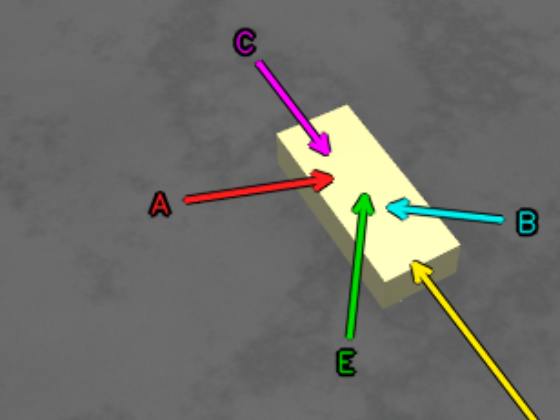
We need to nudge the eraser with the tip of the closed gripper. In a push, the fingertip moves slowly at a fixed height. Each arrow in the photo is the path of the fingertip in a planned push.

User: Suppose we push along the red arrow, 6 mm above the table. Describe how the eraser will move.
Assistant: It slides, and turns clockwise by about 20° (seen from above).
